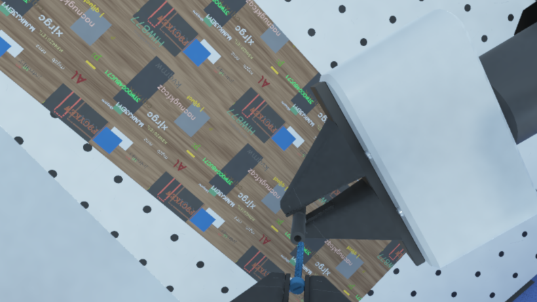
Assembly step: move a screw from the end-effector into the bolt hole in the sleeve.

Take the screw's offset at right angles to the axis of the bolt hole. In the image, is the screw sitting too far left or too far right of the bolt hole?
Right
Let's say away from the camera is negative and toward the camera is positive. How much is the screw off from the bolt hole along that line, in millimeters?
+1.3 mm
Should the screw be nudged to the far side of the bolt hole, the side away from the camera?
Yes
